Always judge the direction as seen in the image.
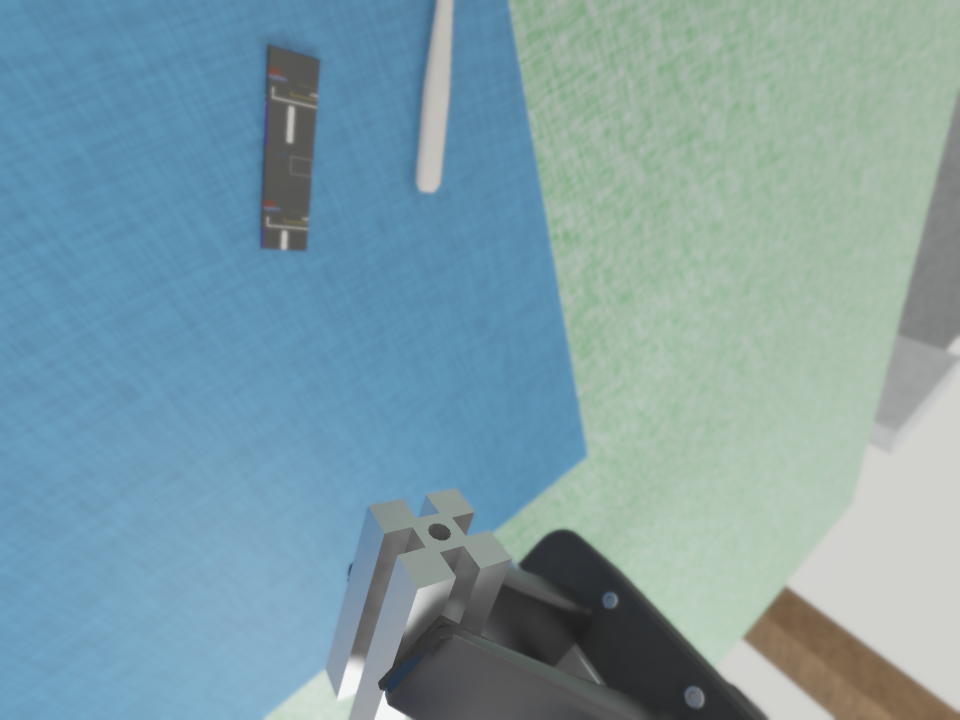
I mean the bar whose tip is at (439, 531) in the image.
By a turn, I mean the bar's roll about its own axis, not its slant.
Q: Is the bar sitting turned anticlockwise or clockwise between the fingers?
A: Anticlockwise
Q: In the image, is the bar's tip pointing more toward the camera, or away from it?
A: Toward
